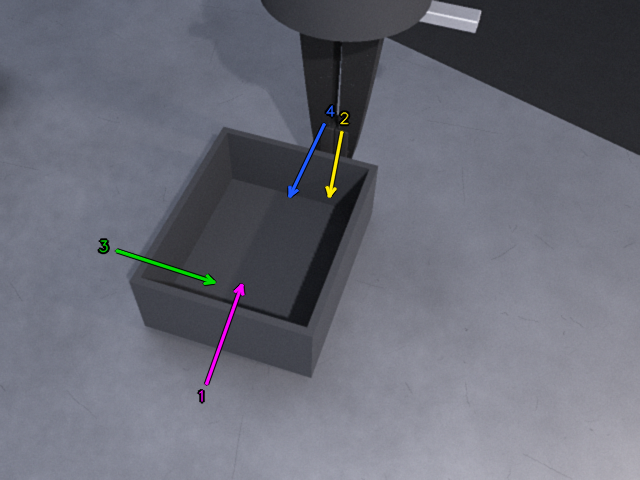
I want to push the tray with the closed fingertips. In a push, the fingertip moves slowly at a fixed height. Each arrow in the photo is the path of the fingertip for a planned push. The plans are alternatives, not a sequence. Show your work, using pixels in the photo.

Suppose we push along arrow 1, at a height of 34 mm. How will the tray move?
Center of mass: (264, 250)
Path: (206, 383) to (241, 285)
Looking along the push, its line passes 1 mm left of the center of mass.
That leaves almost no lever to turn it.
Answer: It slides along with almost no turn.

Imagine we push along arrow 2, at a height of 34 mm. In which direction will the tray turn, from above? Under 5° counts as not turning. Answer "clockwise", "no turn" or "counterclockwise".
Center of mass: (264, 250)
Path: (341, 132) to (329, 195)
Looking along the push, its line passes 31 mm left of the center of mass.
Pushing on the left turns it clockwise.
Answer: clockwise
